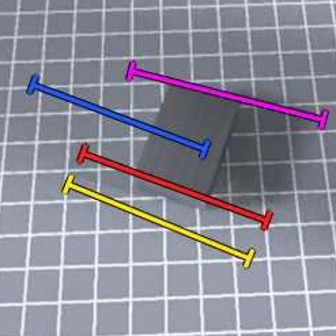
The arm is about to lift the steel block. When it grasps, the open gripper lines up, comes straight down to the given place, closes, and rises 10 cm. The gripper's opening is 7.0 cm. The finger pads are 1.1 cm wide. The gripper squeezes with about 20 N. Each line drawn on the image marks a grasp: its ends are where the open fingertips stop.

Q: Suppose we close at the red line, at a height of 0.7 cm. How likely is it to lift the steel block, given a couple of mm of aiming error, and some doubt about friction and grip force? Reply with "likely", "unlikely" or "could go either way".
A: likely
